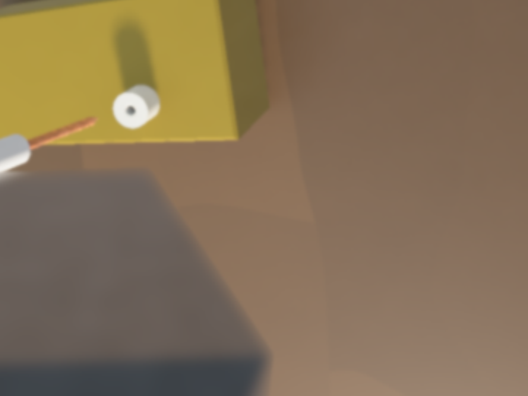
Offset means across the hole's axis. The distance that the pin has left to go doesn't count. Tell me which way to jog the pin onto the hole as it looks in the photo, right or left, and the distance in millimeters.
Right, 3.6 millimeters

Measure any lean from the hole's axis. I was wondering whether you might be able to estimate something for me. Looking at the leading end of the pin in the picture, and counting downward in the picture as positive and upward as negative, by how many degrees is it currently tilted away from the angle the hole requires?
+5°

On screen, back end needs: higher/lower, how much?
Lower, 5°

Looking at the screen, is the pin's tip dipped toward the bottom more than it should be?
Yes

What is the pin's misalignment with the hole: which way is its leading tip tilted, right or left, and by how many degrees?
Right, 3 degrees

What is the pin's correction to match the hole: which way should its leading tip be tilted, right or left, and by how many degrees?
Left, 3 degrees
